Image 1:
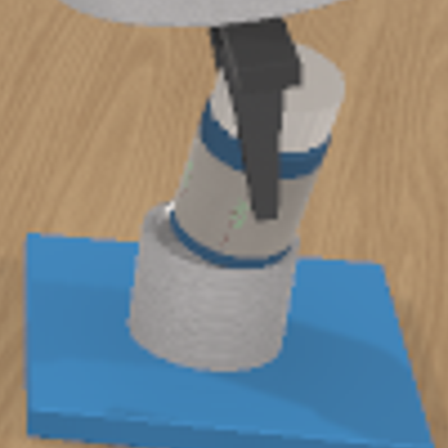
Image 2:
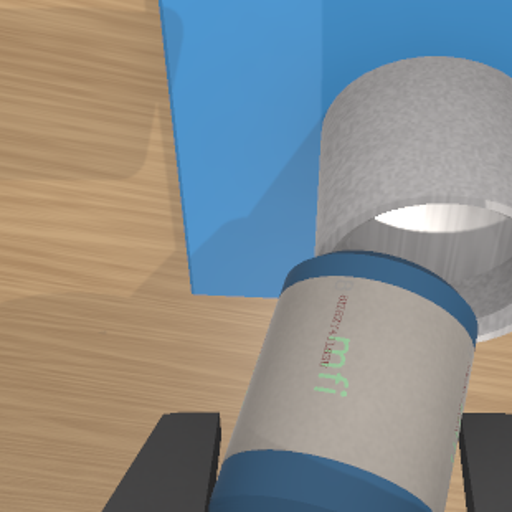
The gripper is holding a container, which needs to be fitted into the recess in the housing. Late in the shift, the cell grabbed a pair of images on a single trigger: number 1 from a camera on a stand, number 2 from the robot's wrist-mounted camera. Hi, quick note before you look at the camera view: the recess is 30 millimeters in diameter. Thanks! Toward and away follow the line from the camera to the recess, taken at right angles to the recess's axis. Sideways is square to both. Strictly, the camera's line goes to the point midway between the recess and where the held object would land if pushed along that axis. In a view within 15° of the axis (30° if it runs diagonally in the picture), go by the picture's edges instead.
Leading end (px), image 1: (228, 234)
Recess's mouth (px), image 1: (220, 232)
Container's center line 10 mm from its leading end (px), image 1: (239, 204)
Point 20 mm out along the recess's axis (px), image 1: (231, 160)
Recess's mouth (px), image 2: (438, 277)
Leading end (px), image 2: (382, 299)
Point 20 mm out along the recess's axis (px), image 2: (445, 398)
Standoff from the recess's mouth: 3.9 mm
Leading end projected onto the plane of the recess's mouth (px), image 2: (382, 278)
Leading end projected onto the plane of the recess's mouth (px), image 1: (226, 248)
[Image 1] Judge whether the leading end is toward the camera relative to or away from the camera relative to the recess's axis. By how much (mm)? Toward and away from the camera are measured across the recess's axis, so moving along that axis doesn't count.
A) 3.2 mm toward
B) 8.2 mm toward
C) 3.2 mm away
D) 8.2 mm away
B
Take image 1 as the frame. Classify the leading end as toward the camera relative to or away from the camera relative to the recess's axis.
Toward
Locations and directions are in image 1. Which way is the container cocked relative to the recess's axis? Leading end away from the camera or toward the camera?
Away
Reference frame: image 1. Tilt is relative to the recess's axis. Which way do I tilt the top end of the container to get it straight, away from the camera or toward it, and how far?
Away from the camera, 12 degrees
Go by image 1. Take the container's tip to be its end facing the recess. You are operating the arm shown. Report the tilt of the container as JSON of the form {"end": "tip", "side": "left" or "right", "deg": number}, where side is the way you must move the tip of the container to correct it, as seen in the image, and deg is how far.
{"end": "tip", "side": "right", "deg": 7}
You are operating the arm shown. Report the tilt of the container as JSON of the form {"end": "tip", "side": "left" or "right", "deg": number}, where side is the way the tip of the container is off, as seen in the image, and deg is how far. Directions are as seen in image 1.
{"end": "tip", "side": "left", "deg": 7}
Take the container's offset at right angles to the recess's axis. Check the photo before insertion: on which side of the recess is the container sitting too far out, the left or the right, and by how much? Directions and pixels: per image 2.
The left, 8.4 mm
